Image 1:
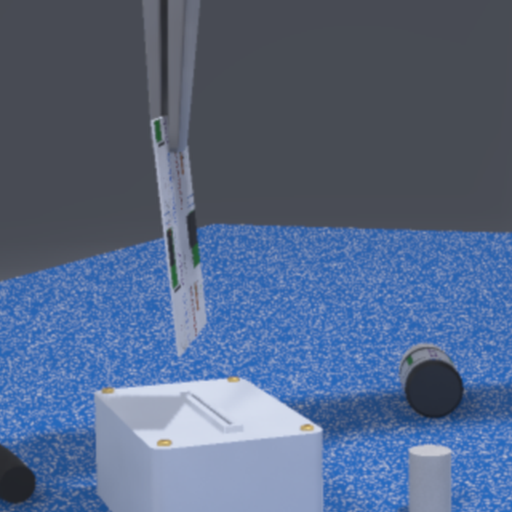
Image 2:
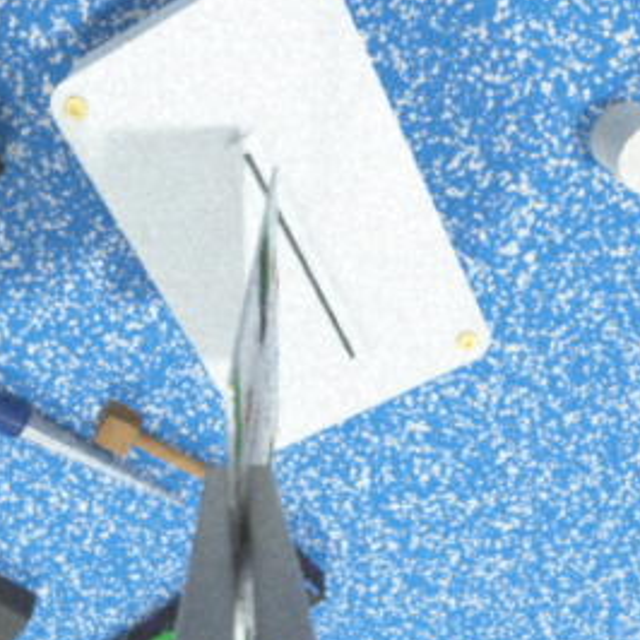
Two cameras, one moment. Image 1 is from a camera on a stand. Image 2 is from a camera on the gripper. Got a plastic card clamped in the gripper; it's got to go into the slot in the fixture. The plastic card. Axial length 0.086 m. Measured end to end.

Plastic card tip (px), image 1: x=193, y=339
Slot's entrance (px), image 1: x=210, y=407
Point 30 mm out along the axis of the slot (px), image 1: x=208, y=330
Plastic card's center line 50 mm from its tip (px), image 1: x=178, y=209
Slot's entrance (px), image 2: x=302, y=261
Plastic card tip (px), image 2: x=276, y=298
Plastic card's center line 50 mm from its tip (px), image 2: x=257, y=424
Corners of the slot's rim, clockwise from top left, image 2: x=244, y=158, x=250, y=154, x=355, y=354, x=349, y=357
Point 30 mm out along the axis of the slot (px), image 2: x=308, y=311
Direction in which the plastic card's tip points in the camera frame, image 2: [0.09, -0.57, 0.81]
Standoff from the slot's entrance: 26 mm
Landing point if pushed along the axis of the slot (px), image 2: x=274, y=255
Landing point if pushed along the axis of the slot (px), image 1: x=194, y=406
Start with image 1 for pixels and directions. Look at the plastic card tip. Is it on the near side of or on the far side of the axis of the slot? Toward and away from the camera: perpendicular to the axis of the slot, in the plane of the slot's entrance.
Far side
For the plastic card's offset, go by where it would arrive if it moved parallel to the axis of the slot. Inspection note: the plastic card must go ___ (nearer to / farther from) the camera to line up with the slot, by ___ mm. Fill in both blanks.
Nearer to, 3 mm
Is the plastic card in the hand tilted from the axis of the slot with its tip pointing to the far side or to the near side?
Far side
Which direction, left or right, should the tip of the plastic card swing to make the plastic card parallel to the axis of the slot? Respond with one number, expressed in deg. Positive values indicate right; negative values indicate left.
-5
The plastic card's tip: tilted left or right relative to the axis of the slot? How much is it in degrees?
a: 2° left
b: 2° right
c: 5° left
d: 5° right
d
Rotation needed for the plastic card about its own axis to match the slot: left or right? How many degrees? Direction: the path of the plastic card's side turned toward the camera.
Right, 27°
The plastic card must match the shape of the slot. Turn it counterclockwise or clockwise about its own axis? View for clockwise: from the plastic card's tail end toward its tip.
Counterclockwise
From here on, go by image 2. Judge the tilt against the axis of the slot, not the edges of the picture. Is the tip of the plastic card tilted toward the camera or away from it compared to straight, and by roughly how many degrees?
Toward the camera, 3°
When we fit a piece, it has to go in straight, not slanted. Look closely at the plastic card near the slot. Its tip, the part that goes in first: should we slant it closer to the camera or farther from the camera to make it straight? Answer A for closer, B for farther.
B
